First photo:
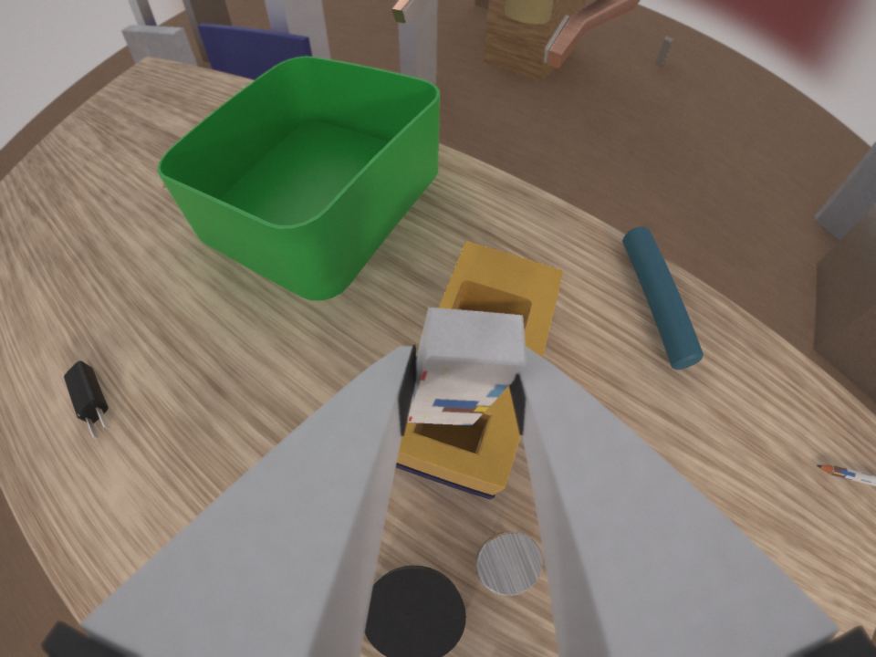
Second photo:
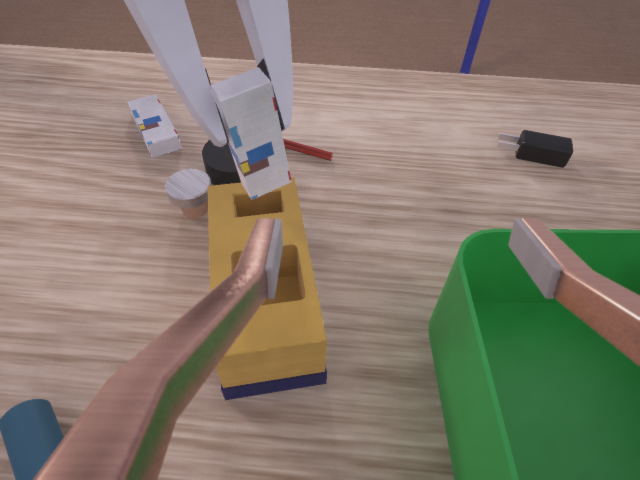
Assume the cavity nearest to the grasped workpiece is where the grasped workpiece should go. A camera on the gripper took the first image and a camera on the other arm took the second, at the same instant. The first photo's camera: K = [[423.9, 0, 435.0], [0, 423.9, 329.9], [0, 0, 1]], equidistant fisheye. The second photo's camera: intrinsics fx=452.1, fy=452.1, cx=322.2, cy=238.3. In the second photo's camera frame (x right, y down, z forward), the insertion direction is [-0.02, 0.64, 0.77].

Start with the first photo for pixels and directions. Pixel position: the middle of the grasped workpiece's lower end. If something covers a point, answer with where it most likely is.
[440, 406]
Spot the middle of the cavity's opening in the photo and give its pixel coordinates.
[452, 423]
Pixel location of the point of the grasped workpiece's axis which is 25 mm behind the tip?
[449, 389]
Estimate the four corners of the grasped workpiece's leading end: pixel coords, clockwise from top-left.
[410, 389], [469, 392], [469, 423], [409, 420]
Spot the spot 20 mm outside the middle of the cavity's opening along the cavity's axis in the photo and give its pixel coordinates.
[454, 412]
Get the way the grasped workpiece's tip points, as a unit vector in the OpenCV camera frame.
[-0.13, 0.43, 0.89]
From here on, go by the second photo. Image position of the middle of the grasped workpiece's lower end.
[267, 183]
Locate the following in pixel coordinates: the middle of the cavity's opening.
[258, 202]
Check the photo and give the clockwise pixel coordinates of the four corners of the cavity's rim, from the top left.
[233, 194], [280, 189], [284, 210], [235, 216]
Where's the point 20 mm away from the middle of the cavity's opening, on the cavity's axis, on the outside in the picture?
[255, 180]
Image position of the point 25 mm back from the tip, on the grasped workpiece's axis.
[259, 154]
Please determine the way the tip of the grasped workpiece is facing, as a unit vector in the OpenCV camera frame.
[0.09, 0.60, 0.80]
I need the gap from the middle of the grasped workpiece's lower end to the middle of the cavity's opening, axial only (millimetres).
17
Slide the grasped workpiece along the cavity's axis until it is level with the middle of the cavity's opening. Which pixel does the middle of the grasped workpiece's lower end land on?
[268, 202]
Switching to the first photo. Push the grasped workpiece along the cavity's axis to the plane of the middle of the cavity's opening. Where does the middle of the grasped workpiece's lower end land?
[439, 416]
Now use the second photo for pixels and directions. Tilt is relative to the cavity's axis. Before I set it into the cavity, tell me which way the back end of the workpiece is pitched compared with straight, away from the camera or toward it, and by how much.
Toward the camera by 2°
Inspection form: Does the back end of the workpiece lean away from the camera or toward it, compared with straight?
The back end leans 2° toward the camera.
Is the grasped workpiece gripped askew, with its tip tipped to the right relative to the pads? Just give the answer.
Yes
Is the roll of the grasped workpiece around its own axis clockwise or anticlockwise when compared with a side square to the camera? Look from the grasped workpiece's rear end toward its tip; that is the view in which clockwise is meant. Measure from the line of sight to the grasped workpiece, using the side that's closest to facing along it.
Anticlockwise
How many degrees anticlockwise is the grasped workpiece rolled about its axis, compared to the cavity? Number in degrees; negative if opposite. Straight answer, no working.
18
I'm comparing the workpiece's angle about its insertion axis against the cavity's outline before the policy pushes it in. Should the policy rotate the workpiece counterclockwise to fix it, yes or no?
No.
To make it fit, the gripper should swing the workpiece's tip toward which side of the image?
Left
